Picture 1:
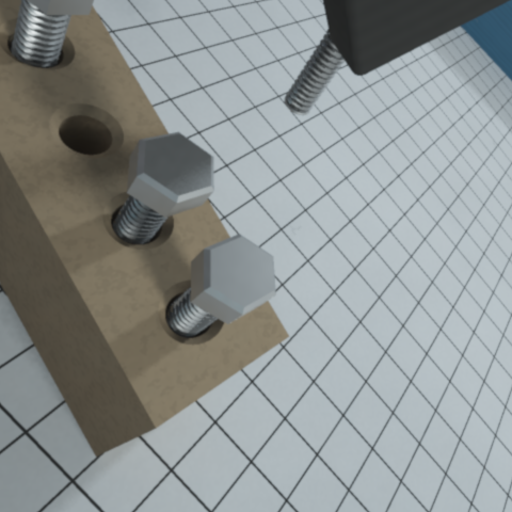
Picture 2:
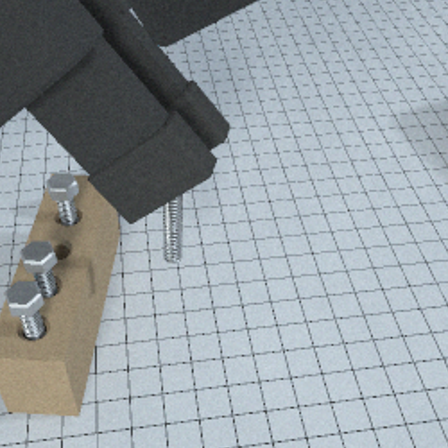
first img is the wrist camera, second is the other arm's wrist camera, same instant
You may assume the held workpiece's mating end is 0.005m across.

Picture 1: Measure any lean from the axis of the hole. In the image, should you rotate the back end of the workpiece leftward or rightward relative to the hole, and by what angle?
Rightward, 5°
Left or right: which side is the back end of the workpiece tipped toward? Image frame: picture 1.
Left
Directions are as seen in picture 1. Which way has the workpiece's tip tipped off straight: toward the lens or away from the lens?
Toward the lens, by 6°.
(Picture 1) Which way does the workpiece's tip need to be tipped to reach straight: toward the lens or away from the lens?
Away from the lens, by 6°.
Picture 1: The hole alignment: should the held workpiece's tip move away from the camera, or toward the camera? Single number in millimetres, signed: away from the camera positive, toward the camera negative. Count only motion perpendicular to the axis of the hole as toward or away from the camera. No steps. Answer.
-24.9
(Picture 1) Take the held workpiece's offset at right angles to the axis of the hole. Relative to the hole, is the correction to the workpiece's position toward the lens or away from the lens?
Toward the lens
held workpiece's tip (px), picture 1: [296, 105]
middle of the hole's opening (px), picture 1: [88, 130]
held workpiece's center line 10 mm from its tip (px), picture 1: [324, 63]
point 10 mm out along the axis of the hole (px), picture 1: [108, 82]
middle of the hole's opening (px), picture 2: [58, 249]
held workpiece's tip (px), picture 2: [172, 258]
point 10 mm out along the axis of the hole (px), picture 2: [52, 224]
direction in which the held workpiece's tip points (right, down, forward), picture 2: [-0.04, 0.80, 0.60]
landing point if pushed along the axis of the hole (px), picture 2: [173, 263]
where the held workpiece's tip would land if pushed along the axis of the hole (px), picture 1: [289, 112]
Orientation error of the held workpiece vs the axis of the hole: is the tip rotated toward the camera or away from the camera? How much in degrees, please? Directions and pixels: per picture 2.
toward, 7 deg
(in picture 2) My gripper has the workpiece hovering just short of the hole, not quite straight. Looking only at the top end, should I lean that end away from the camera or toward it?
Toward the camera.
